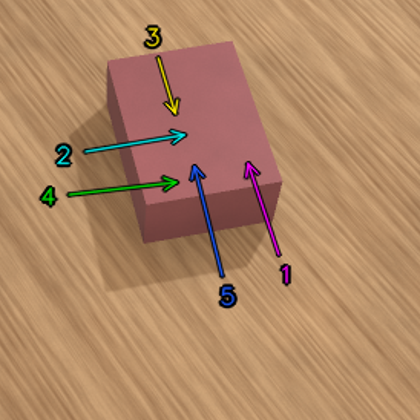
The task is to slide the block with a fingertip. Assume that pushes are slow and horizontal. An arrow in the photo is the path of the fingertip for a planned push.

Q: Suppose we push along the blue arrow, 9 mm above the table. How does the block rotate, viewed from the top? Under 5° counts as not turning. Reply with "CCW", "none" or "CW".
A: none
